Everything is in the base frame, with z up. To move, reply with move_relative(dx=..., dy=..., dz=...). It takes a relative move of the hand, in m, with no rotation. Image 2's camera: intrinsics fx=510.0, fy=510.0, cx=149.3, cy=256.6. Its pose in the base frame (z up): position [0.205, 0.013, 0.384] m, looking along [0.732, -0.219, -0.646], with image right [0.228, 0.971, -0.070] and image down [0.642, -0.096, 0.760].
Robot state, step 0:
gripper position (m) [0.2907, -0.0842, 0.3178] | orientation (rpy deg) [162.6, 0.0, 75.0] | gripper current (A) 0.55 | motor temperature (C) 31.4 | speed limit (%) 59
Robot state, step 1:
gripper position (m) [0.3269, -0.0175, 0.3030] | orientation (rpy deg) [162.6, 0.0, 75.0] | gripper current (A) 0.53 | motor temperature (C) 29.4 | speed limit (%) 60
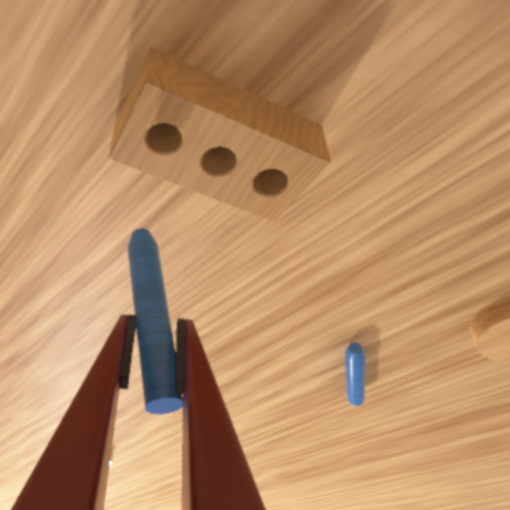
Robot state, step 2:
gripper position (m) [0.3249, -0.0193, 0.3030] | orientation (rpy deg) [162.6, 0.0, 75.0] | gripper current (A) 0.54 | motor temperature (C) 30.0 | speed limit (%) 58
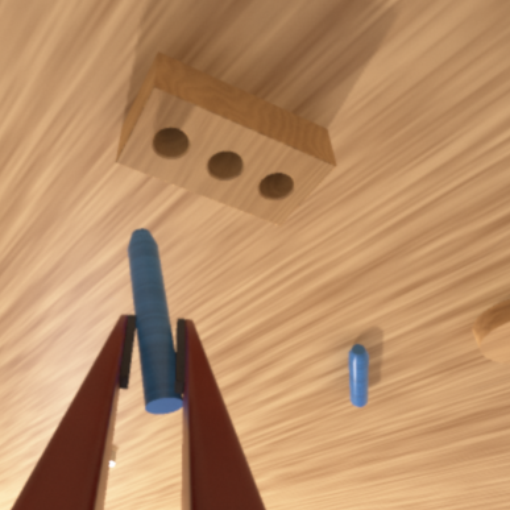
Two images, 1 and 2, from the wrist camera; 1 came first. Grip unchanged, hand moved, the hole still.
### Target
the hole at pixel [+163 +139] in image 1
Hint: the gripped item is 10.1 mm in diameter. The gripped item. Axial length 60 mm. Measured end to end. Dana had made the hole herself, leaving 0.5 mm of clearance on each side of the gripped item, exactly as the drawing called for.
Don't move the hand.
move_relative(dx=0.0000, dy=0.0000, dz=0.0000)
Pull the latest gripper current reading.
0.54 A
